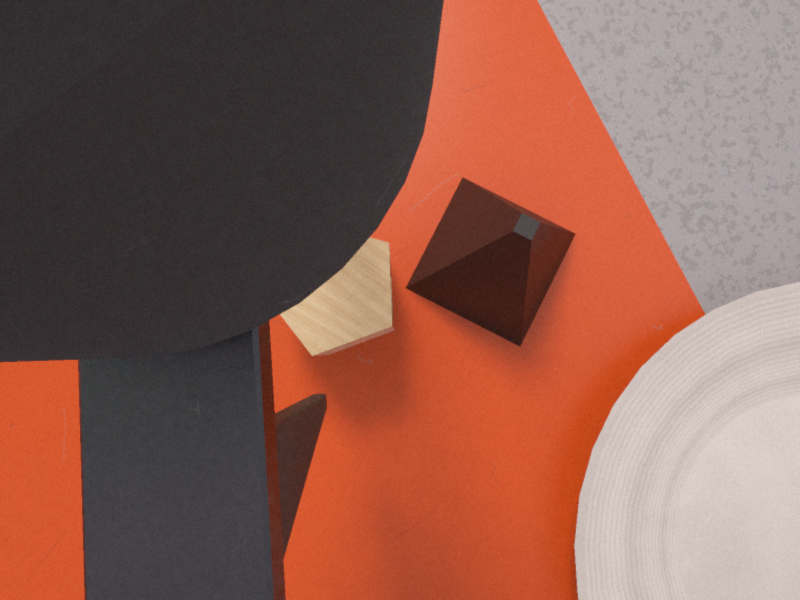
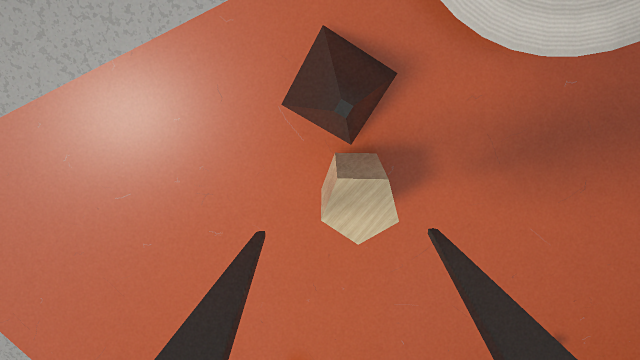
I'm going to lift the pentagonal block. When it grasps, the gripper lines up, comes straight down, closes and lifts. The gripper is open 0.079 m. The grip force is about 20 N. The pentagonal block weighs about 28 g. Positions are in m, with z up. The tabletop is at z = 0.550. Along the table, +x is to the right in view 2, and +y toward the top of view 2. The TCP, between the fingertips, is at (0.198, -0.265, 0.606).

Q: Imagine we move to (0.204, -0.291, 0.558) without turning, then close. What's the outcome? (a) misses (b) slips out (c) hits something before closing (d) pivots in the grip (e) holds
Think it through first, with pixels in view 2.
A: Open fingertips: (289, 227) and (409, 225)
Their height above the table: 0.008 m
Way in: clear.
Between the pads: nothing. They close 0.006 m to the side of it.
Answer: a
